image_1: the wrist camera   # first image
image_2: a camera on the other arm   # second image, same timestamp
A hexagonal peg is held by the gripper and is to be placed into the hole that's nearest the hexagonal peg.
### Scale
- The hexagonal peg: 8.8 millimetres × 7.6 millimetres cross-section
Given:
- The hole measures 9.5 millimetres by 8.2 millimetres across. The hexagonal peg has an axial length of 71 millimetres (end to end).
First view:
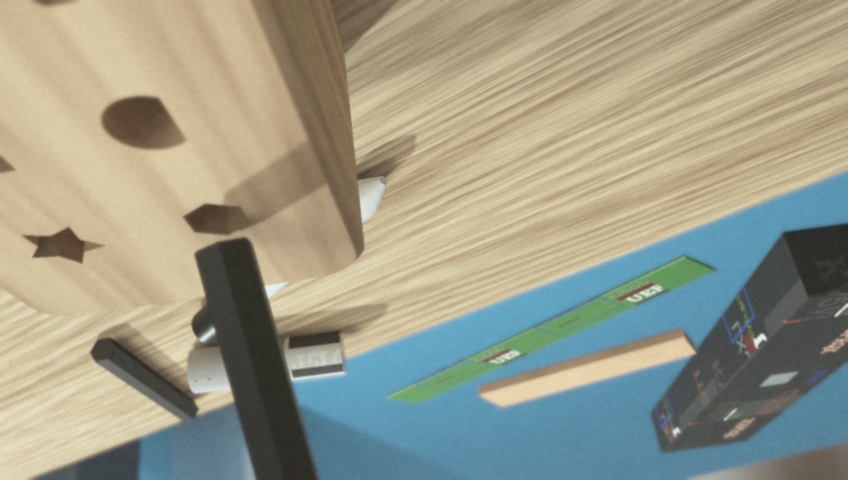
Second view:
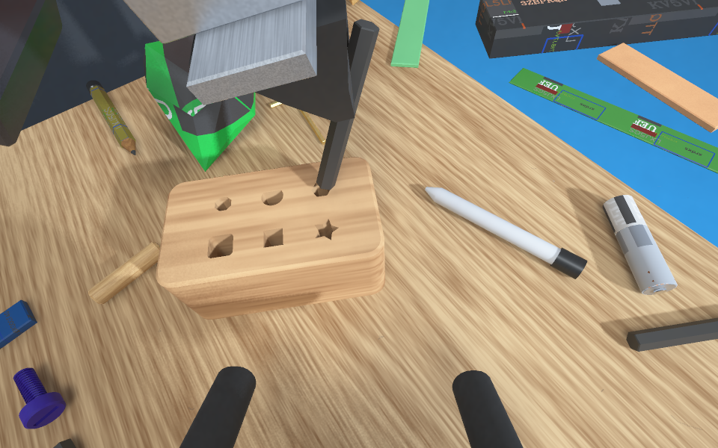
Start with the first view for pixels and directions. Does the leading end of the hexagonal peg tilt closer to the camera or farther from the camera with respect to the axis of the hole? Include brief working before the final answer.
If it were straight, the hexagonal peg would be seen about 61° from end-on
It's seen about 78° from end-on
Its tail end leans 78 - 61 = 17° farther from the camera, so its leading end points closer to the camera
Final answer: closer
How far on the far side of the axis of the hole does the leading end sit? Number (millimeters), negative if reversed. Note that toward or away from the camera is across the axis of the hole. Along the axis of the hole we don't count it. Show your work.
The first view: leading end at [223, 246], hole at [217, 219]
The second view: leading end at [325, 184], hole at [321, 189]
Let g be the gap along the axis, d the offset away from the first view's camera, and s the offset to the right in the first view
s ≈ 0.8 mm
In the first view it looks 3.7 mm out along the axis: 0.86 g + 0.51 d = 3.7
In the second view it looks 2.4 mm across the axis (right is positive): 0.91 d + 0.42 s = 2.4
Solving: g = 3.0 mm, d = 2.3 mm
Final answer: +2.3
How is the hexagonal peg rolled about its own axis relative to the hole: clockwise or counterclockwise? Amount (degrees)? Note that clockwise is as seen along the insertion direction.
6 deg clockwise
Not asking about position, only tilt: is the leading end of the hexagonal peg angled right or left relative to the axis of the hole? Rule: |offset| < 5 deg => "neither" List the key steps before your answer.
Leading end at [223, 246]
30 mm back along its center line: [281, 455]
If it were straight, that would be at [225, 460]
The difference has a component of 59.2 px right
At about 7.96 px/mm, that's 59.2 / 7.96 = 7.4 mm
Its tail end leans asin(7.4 / 30) = 14° that way, so its leading end points left
Final answer: left
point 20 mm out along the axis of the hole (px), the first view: [218, 355]
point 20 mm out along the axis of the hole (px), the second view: [314, 160]
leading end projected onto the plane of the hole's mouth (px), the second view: [326, 188]
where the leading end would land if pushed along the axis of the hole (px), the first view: [223, 227]
